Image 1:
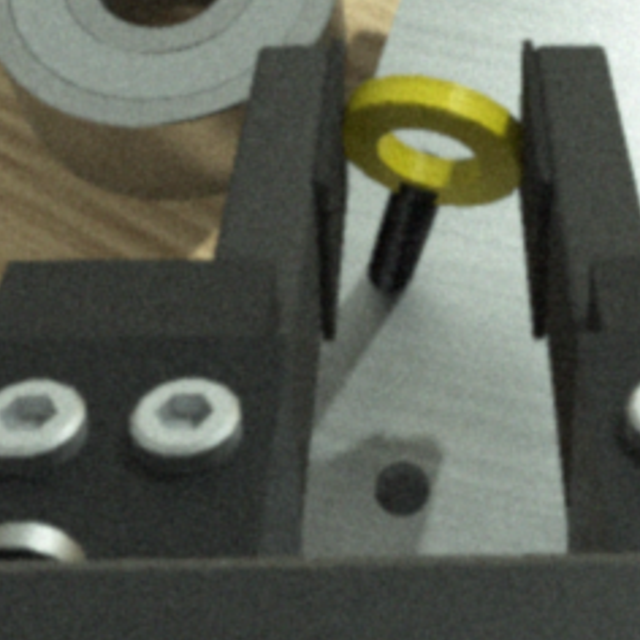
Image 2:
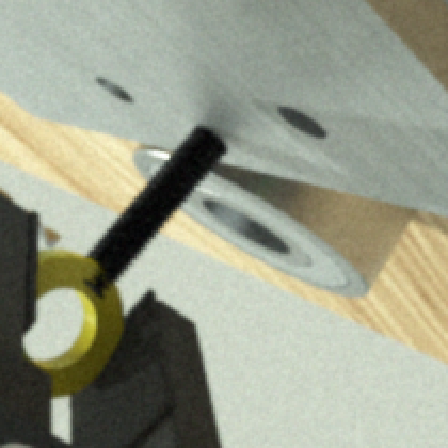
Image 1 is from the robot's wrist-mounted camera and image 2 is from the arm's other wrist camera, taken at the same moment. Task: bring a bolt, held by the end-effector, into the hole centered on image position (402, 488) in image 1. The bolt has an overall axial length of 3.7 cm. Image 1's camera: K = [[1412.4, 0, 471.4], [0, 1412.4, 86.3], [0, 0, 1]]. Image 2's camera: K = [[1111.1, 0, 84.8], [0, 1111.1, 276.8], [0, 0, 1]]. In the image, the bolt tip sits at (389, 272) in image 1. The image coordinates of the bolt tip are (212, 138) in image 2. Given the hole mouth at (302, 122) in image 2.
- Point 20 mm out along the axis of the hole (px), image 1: (397, 419)
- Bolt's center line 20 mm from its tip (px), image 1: (419, 186)
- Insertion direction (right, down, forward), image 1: [-0.02, 0.53, 0.85]
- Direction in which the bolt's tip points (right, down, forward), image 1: [-0.18, 0.51, 0.84]
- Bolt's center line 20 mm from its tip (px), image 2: (101, 269)
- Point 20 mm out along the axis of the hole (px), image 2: (193, 300)
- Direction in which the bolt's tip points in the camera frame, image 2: [0.64, -0.75, 0.15]
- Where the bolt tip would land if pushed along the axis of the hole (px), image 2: (214, 134)
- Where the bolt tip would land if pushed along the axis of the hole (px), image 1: (389, 274)
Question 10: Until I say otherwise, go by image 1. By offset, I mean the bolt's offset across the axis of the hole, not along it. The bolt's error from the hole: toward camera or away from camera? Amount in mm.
Away from camera, 22.4 mm.
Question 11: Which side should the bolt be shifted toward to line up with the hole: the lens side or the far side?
the lens side
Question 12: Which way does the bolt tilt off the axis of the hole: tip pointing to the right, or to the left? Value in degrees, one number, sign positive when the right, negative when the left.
-9
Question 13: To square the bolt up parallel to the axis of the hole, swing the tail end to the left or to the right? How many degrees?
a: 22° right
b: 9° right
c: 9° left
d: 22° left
c
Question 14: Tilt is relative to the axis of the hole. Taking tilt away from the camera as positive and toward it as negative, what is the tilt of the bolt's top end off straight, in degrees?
-2°
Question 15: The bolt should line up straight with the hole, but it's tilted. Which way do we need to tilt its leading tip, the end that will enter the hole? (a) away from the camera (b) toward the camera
b
